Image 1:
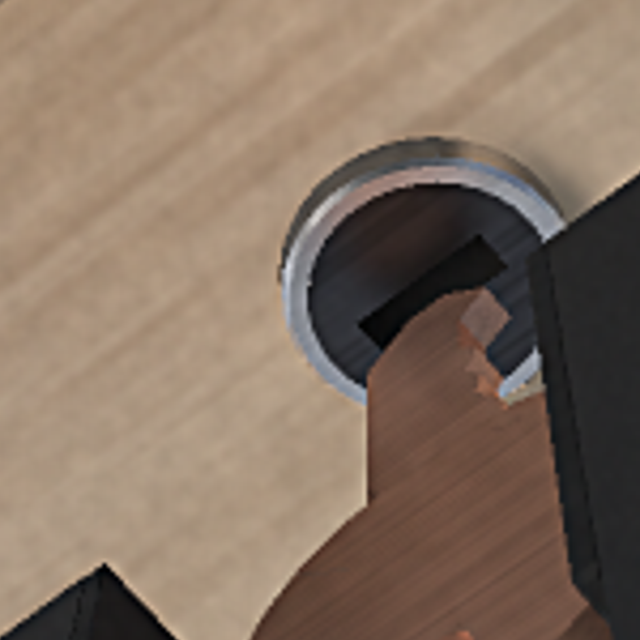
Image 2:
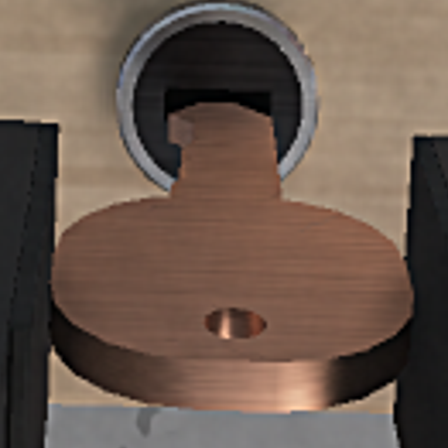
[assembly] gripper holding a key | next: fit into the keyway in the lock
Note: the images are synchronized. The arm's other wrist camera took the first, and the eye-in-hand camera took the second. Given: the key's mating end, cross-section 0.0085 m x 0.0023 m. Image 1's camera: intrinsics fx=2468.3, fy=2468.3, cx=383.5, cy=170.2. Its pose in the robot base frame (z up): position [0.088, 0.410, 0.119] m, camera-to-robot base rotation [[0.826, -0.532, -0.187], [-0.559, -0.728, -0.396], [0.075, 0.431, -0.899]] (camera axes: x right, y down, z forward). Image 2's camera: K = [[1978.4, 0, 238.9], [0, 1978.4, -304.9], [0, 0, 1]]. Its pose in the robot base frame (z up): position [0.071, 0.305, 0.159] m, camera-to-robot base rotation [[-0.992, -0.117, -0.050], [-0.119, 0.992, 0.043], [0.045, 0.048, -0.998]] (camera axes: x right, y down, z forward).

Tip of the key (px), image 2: (217,115)
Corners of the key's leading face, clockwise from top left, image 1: (409,320), (444,294), (469,323), (434,349)
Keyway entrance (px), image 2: (217,105)
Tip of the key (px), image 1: (439,322)
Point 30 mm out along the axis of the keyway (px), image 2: (232,215)
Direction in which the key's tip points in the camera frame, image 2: [-0.04, -0.17, 0.98]
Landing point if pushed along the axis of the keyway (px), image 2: (216,105)
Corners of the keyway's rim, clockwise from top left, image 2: (165,87), (271,91), (270,124), (163,120)
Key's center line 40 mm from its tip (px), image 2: (234,356)
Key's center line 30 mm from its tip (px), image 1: (453,587)
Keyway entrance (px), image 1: (432,295)

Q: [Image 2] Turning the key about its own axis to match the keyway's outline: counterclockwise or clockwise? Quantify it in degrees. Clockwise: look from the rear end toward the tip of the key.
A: 0°
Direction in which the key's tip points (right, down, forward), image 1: [0.00, -0.34, 0.94]

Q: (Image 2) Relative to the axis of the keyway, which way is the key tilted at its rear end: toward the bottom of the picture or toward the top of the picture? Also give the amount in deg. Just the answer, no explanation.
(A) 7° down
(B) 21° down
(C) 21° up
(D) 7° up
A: A
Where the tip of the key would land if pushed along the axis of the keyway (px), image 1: (434,294)
